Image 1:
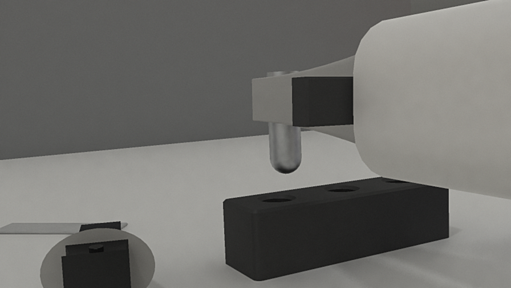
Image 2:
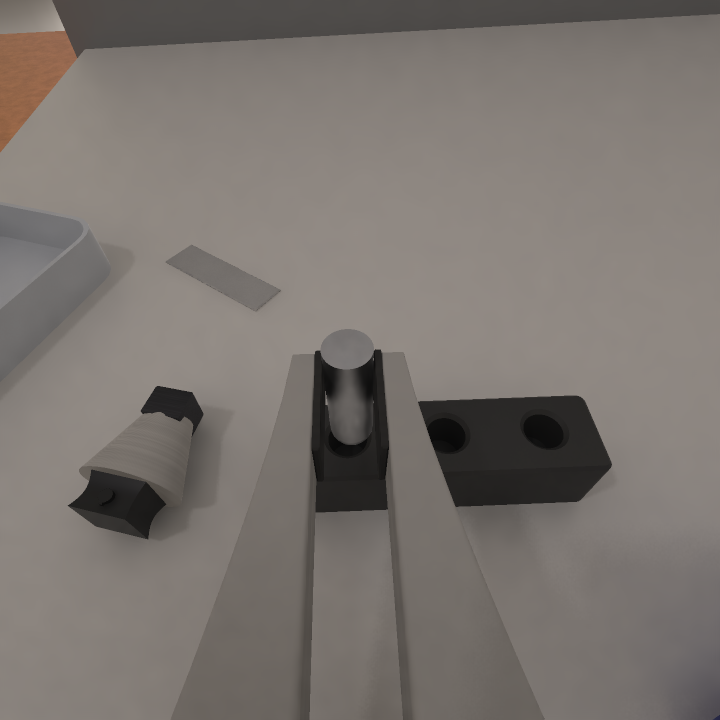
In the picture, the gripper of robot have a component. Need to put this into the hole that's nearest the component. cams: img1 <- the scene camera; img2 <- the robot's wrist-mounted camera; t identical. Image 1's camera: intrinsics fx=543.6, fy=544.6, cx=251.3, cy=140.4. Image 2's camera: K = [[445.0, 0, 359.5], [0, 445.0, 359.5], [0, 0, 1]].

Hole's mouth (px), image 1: (276, 198)
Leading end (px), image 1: (286, 173)
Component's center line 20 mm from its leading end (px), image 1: (284, 123)
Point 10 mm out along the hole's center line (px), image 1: (275, 174)
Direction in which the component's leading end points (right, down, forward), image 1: [0.04, 0.99, 0.09]
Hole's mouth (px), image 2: (347, 436)
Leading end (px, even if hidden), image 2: (352, 434)
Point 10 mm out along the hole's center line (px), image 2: (346, 420)
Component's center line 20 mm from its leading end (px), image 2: (350, 397)
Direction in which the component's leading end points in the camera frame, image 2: [0.02, 0.63, 0.77]
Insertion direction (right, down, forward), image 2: [0.01, 0.64, 0.77]
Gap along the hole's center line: 10.9 mm
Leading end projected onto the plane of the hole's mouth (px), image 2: (353, 450)
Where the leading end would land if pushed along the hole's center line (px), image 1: (287, 199)

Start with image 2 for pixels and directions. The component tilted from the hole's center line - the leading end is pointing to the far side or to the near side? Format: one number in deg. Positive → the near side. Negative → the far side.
0

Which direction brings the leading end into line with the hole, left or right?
Left

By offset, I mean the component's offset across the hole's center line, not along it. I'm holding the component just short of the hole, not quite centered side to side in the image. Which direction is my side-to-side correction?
Leftward.

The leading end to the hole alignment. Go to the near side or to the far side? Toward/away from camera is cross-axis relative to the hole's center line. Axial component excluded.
Far side

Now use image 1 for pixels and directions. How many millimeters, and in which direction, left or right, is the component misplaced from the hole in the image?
4.2 mm, right

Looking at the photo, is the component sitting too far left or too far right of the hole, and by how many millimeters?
Too far right, 4.2 mm
